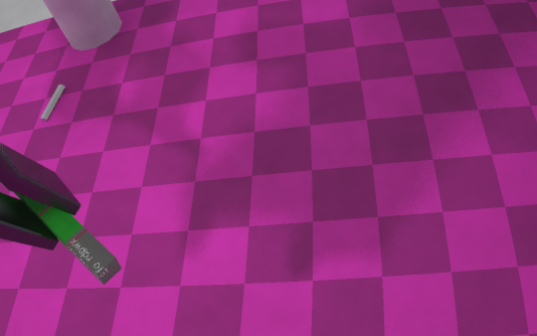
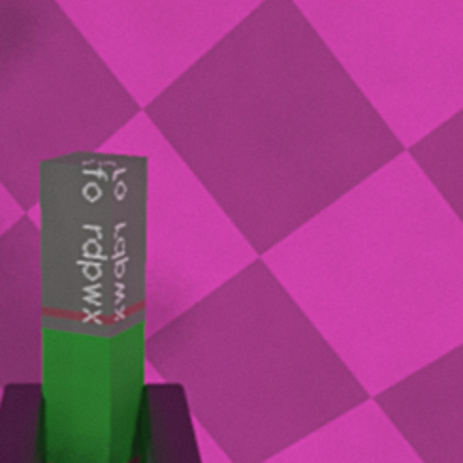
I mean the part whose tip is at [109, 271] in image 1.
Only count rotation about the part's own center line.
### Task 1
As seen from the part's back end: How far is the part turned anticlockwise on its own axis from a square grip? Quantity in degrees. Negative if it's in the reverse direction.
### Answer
28
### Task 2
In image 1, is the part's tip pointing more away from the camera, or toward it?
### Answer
Toward
